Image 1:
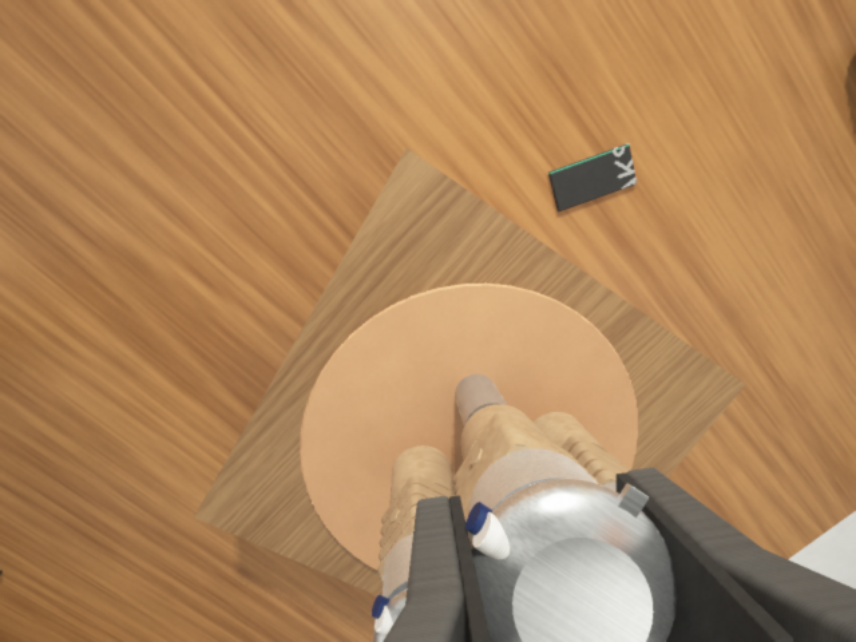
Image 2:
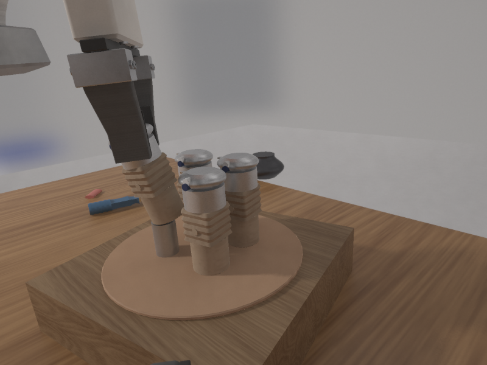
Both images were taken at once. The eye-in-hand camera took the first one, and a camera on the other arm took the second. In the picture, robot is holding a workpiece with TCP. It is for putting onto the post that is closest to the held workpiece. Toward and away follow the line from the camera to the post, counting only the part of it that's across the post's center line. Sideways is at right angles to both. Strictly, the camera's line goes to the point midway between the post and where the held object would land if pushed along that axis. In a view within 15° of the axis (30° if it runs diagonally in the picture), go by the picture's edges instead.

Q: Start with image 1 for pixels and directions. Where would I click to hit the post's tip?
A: (490, 426)

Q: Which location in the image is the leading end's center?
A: (499, 442)

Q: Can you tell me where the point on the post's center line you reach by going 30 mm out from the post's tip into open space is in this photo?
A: (516, 482)

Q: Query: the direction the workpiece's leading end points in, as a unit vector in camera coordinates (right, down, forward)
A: [0.04, 0.02, 1.00]

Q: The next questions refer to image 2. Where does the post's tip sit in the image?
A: (163, 220)

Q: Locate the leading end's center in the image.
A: (168, 214)

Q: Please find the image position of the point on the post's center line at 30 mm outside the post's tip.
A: (157, 184)

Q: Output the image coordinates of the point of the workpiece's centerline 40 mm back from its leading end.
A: (147, 170)

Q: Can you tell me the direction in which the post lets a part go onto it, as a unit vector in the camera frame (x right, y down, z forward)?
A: [0.06, 0.95, 0.31]

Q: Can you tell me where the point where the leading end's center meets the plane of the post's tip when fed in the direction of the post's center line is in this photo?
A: (169, 219)

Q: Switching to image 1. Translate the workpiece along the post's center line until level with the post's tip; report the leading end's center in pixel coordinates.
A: (496, 437)

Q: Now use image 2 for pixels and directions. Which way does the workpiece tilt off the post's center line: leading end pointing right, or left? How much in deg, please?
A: Right, 15 deg

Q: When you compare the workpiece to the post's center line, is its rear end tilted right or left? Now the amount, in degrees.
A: Left, 15 deg

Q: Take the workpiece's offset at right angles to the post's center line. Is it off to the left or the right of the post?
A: right

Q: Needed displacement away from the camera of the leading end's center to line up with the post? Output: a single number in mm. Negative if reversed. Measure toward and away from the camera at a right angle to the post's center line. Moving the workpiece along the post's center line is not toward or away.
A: -1

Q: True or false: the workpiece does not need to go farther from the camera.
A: True

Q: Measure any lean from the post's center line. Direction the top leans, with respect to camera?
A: Toward the camera.

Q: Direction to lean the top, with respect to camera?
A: Away from the camera.

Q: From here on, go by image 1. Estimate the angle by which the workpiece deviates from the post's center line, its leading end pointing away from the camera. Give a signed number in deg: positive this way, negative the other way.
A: 15

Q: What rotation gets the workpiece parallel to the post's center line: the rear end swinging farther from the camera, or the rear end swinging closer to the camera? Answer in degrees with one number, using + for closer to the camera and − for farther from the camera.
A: -15
